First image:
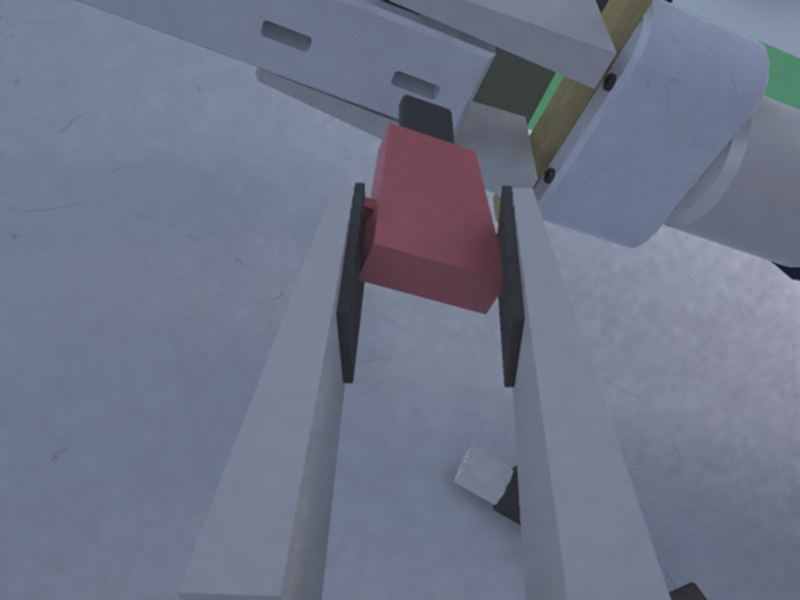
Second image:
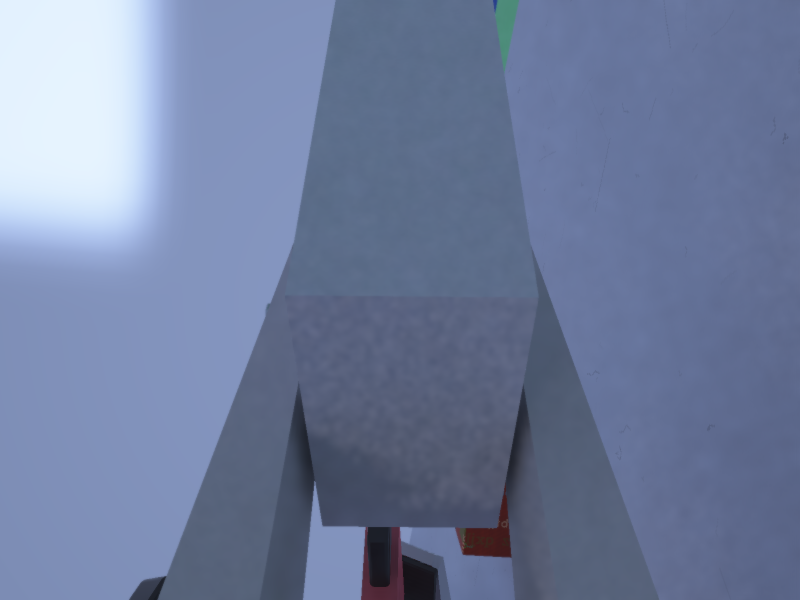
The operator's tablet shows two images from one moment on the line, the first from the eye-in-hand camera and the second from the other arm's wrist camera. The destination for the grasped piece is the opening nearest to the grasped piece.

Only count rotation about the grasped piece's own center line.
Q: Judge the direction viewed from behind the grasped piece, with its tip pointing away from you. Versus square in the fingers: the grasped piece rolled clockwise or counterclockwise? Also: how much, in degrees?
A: 21° clockwise
